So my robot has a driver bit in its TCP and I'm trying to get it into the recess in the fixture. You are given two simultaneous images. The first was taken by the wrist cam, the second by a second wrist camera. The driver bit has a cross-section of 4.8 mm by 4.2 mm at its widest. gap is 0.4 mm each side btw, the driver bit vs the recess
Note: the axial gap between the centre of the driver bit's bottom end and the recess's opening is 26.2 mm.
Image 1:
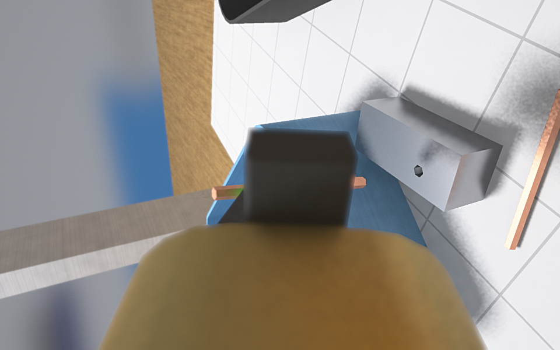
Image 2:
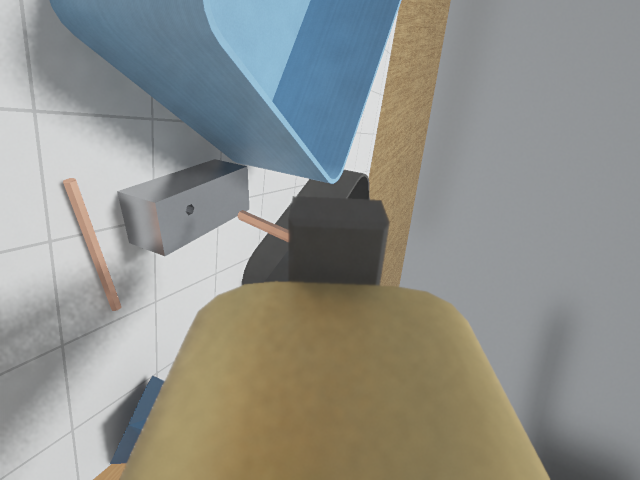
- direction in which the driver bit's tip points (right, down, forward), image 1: [0.88, -0.05, 0.48]

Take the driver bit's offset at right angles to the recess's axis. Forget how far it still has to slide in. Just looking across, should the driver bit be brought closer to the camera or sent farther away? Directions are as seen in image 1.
closer

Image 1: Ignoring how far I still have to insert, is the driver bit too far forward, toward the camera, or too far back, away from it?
It's too far back.
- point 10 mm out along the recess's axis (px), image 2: (206, 214)
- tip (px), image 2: (240, 214)
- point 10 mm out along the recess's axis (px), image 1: (400, 175)
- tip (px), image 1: (363, 182)
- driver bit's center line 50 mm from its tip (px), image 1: (255, 190)
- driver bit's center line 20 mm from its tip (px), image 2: (277, 231)

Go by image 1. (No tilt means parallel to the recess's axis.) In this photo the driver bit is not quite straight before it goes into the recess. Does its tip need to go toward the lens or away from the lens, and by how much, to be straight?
Toward the lens, 5.2°
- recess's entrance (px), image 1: (418, 171)
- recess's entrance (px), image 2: (190, 209)
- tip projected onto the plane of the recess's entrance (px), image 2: (196, 202)
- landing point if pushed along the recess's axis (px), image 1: (410, 171)

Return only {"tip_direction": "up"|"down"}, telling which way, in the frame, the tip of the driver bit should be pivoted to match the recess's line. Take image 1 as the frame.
{"tip_direction": "up"}

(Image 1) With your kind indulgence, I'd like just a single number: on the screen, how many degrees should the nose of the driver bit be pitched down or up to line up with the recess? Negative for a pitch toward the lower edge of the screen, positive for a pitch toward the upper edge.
+6.9°
